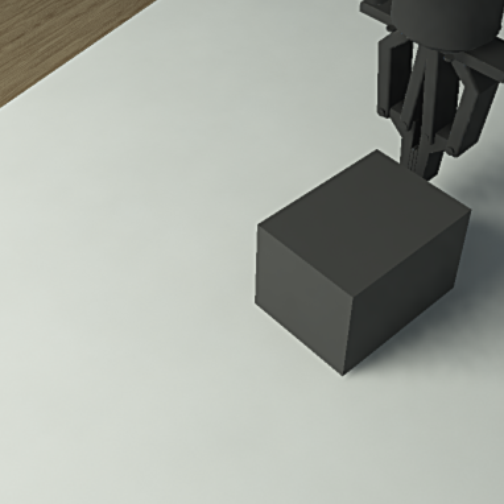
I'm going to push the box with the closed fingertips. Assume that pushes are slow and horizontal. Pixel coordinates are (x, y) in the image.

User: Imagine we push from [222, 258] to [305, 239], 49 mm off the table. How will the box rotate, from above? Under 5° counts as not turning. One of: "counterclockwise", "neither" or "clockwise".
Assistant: neither
